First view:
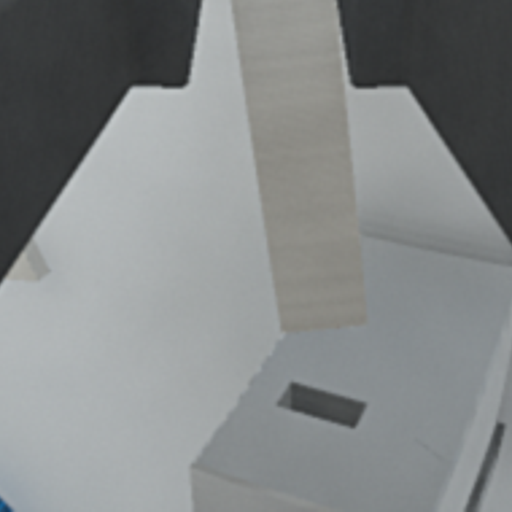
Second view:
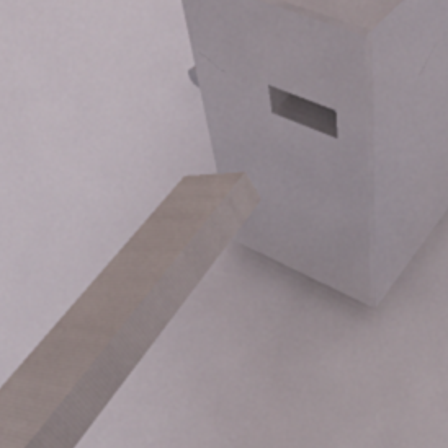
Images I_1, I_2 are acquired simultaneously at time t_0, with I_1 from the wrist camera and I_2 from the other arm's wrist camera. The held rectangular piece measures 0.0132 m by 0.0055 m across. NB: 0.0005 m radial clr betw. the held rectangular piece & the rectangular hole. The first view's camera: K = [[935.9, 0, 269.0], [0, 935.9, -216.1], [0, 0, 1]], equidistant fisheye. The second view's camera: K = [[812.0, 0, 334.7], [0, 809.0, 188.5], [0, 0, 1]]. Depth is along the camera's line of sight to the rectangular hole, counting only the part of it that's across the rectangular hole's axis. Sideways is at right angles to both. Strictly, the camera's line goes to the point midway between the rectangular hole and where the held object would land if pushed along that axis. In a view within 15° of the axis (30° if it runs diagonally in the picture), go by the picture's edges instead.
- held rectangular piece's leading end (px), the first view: (324, 319)
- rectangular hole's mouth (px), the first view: (322, 404)
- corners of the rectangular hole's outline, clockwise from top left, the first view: (291, 381), (368, 403), (354, 429), (275, 405)
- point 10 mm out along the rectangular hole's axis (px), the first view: (324, 366)
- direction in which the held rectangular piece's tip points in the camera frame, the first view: [0.12, 0.98, 0.16]
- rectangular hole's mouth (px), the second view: (302, 111)
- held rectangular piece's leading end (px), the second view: (223, 186)
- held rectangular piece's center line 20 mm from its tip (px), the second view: (150, 276)
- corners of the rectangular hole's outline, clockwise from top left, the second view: (268, 84), (336, 110), (337, 139), (271, 112)
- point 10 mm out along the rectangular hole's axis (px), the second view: (269, 145)
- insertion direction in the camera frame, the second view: [0.54, -0.62, 0.57]
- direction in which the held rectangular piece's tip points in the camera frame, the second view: [0.43, -0.65, 0.63]
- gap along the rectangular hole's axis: 22.2 mm
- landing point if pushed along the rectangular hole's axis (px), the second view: (302, 106)
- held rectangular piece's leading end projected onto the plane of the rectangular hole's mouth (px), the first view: (319, 409)

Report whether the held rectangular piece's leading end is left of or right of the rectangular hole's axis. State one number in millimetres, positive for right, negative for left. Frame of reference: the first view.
-0.4

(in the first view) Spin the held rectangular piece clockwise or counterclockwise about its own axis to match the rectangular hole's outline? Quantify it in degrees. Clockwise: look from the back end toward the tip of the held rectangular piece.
25° clockwise

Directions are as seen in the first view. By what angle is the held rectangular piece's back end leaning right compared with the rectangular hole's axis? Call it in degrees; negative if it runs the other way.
-7

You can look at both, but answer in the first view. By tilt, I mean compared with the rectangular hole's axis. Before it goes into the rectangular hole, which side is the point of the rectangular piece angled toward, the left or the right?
It's angled toward the right.

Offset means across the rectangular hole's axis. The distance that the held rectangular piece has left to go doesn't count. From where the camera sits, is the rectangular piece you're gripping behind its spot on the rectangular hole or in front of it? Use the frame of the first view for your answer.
In front

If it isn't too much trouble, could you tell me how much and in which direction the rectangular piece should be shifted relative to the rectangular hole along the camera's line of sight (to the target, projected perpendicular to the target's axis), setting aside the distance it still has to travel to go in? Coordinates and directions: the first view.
1.0 mm away from the camera
